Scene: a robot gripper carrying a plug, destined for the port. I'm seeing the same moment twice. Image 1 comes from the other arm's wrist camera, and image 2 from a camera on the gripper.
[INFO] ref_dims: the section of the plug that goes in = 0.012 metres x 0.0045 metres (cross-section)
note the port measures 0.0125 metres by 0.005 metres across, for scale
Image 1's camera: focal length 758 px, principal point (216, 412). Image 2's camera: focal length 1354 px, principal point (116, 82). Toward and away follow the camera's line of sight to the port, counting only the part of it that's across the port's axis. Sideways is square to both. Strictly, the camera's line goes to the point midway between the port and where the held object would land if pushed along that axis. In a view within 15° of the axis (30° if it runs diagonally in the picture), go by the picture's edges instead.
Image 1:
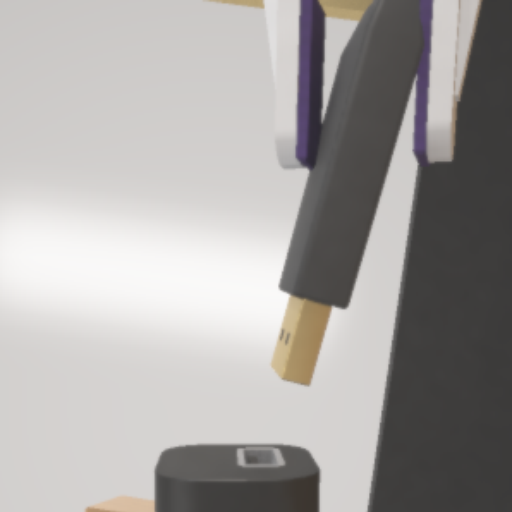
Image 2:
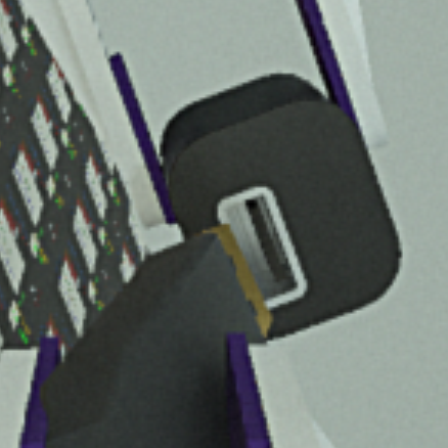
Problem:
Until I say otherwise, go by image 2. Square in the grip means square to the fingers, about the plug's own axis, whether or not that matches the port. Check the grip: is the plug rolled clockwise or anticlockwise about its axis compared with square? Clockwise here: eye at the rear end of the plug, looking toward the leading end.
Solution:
anticlockwise

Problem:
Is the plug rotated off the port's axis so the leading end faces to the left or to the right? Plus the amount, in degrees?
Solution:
right, 15°

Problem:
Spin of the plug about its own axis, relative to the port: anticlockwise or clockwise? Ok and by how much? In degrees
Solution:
anticlockwise, 4°
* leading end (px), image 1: (288, 376)
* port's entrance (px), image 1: (259, 456)
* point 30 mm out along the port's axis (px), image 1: (259, 262)
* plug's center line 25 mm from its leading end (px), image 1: (334, 212)
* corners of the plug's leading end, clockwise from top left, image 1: (269, 366), (296, 373), (310, 387), (280, 379)
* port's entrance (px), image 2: (261, 248)
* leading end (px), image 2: (232, 277)
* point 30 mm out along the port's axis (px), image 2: (296, 324)
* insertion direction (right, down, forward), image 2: [-0.01, -0.13, 0.99]
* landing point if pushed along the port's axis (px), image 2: (222, 248)
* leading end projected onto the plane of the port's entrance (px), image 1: (288, 458)

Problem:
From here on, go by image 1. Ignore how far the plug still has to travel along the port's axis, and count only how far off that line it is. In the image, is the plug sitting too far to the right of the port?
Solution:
Yes

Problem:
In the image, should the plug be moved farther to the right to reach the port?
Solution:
No
